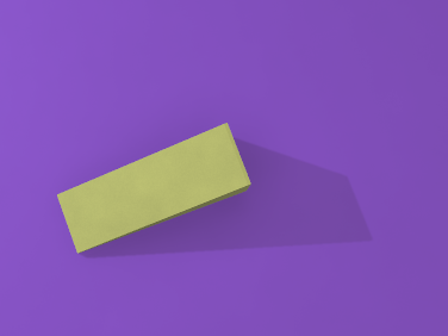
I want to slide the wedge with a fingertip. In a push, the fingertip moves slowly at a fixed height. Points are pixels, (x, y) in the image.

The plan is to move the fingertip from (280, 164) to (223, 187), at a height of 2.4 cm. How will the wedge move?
It slides, and turns clockwise by about 10° (seen from above).

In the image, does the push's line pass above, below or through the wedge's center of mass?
Below it
